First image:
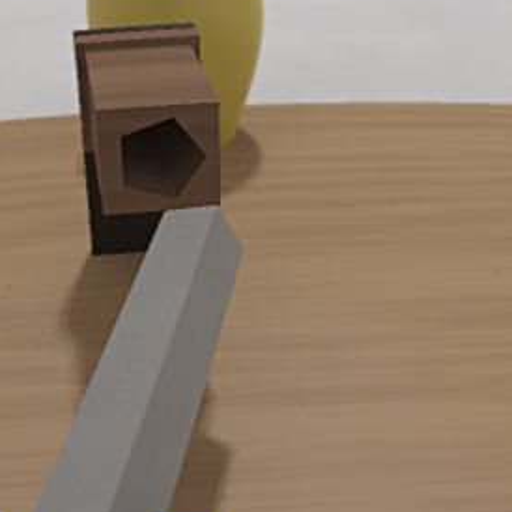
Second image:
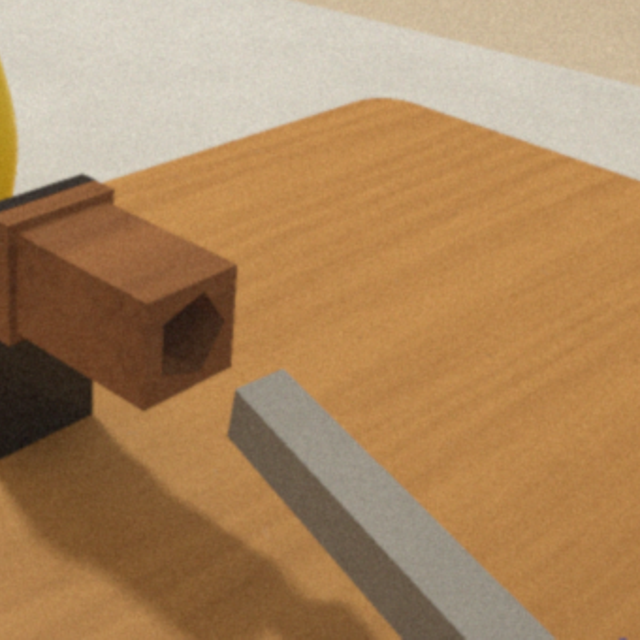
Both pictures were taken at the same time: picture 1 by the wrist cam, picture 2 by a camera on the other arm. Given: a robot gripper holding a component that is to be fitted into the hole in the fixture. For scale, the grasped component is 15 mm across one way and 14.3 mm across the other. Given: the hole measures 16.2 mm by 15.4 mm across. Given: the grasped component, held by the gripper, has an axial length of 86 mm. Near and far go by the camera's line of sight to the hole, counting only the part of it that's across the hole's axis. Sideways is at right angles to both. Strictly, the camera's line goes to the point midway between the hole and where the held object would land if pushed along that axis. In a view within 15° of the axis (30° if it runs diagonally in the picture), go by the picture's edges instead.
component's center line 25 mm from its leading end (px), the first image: [170, 319]
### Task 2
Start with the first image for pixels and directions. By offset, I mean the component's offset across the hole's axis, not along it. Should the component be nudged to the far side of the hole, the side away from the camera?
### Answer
No
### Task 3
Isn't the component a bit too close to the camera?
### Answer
No
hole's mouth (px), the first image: [160, 159]
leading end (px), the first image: [199, 240]
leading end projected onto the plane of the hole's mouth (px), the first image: [188, 206]
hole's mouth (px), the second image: [191, 337]
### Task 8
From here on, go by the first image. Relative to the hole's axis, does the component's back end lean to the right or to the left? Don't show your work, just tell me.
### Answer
left
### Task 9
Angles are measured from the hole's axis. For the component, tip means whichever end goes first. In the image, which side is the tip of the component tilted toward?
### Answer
Right
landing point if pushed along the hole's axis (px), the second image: [208, 376]
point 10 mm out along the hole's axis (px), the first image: [167, 182]
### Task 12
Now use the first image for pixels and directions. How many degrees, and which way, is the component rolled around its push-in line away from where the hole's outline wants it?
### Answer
6° clockwise.
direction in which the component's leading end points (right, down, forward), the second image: [-0.44, -0.38, 0.81]
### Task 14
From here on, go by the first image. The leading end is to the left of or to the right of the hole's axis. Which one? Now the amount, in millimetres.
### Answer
2 mm right
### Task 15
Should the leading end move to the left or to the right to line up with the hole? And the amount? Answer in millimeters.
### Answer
2 mm left
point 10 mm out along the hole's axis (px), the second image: [233, 360]
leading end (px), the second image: [263, 408]
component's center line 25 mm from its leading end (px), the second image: [342, 493]
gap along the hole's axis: 13 mm
